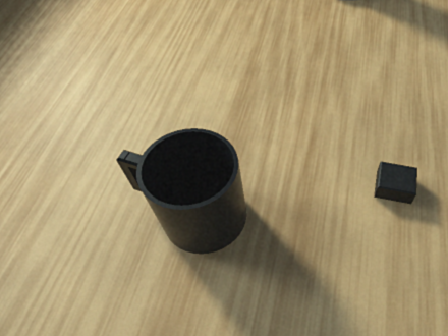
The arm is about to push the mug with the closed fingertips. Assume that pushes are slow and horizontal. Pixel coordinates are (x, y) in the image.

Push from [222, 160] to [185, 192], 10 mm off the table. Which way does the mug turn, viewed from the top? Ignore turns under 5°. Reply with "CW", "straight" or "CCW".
CCW
